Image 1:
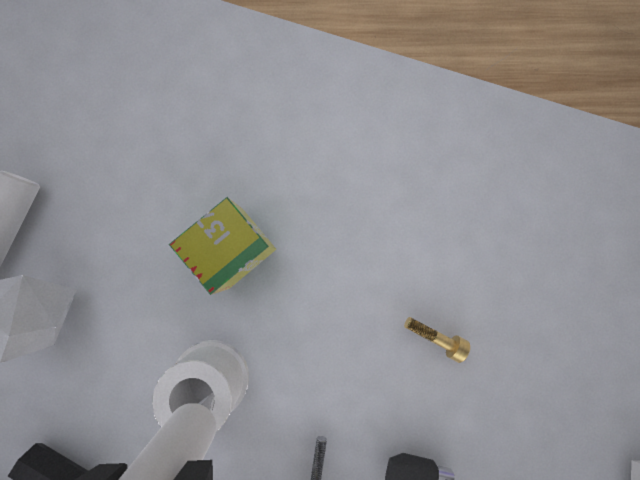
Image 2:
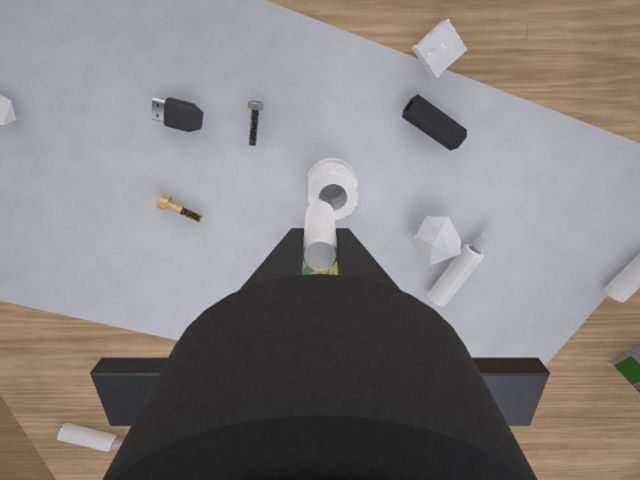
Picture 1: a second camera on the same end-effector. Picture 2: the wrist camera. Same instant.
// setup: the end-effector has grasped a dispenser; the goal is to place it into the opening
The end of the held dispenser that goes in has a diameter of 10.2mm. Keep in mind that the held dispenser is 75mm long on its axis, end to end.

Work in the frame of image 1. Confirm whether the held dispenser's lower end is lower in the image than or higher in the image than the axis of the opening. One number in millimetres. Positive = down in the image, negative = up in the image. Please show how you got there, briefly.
Tip at (212, 395), opening at (191, 400)
Gap along the axis ≈ 0.2 mm
Pushed straight in, it lands at (212, 395)
Its miss has a component of 5.0 px up in the image
Scale that way ≈ 2.57 px/mm
Offset = 5.0 / 2.57 = 1.9 mm
Answer: -1.9
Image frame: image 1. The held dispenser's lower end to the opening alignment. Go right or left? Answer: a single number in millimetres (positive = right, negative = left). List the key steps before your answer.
Tip at (212, 395), opening at (191, 400)
Gap along the axis ≈ 0.2 mm
Pushed straight in, it lands at (212, 395)
Its miss has a component of 20.6 px right
Scale that way ≈ 2.52 px/mm
Offset = 20.6 / 2.52 = 8.2 mm
Answer: -8.2
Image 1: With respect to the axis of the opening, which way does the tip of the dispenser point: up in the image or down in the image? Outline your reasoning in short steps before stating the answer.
Tip at (212, 395)
30 mm back along its center line: (185, 437)
If it were straight, that would be at (185, 433)
The difference has a component of 4.6 px down in the image
At about 3.3 px/mm, that's 4.6 / 3.3 = 1.4 mm
Its back end leans asin(1.4 / 30) = 3° that way, so its tip points up in the image
Answer: up
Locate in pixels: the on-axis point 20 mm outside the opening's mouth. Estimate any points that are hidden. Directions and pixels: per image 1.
(171, 424)
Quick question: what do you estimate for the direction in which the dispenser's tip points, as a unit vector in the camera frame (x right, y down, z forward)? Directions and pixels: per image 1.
[-0.03, 0.02, 1.00]
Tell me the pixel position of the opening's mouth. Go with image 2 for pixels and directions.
(333, 197)
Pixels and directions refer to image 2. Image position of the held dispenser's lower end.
(319, 200)
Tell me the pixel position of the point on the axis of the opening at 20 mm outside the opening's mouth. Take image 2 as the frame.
(334, 210)
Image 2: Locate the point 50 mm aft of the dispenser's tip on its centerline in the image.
(319, 232)
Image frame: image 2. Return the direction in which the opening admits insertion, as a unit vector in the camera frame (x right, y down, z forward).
[0.00, -0.47, 0.88]
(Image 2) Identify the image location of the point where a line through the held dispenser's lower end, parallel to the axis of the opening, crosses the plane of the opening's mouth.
(319, 200)
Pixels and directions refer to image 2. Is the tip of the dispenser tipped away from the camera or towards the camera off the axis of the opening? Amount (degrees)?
away, 3 degrees
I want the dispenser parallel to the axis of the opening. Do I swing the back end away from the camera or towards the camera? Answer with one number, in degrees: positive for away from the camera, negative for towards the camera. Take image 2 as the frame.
+3
